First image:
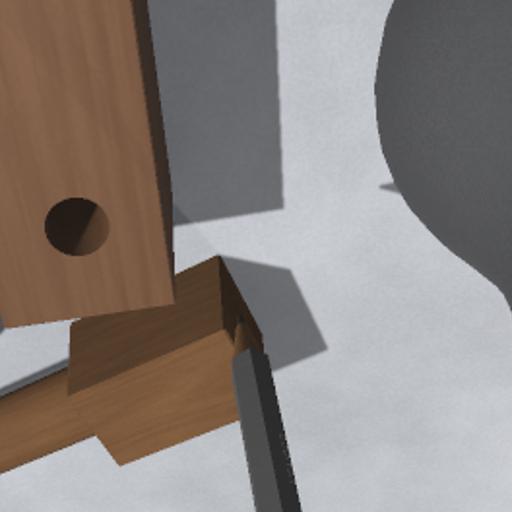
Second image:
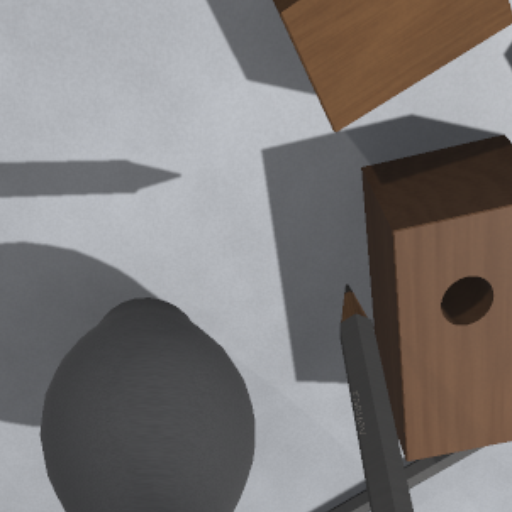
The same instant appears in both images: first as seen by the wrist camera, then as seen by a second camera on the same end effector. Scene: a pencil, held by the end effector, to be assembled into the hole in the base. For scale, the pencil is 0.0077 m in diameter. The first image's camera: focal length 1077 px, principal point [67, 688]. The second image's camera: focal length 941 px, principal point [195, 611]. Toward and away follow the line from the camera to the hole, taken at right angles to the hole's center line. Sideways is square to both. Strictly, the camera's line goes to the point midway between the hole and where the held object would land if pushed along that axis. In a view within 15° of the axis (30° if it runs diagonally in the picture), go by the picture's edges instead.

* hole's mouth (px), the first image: [76, 227]
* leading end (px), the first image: [239, 315]
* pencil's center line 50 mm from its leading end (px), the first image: [273, 484]
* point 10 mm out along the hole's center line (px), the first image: [75, 260]
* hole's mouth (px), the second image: [467, 301]
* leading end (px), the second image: [347, 285]
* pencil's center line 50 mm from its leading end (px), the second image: [376, 432]
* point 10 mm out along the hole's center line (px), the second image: [478, 320]
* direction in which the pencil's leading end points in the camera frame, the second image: [-0.01, -0.77, 0.63]
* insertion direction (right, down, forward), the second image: [-0.05, -0.70, 0.72]
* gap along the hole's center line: 11.9 mm
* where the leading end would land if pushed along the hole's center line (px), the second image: [338, 262]
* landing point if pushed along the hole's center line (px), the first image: [236, 276]
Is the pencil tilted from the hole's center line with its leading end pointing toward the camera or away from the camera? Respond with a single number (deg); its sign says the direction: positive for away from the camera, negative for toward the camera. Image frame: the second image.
-4
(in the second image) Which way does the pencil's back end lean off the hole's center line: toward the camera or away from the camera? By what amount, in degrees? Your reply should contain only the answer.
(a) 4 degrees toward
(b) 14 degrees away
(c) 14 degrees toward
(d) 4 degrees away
d
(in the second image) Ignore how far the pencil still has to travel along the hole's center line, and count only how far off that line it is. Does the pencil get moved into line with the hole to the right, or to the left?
right
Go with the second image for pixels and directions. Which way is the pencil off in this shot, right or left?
It's off to the left.
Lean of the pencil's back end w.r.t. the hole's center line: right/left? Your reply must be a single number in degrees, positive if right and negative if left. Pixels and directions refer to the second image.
-5
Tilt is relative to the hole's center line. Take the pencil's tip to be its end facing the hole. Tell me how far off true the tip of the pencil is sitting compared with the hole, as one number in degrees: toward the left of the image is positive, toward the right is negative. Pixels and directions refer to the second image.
-5°
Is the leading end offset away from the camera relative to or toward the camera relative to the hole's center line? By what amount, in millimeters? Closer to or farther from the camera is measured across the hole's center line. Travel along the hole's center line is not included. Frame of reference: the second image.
toward, 25.3 mm
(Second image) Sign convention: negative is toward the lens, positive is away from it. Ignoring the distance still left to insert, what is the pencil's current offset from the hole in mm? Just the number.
-25.3
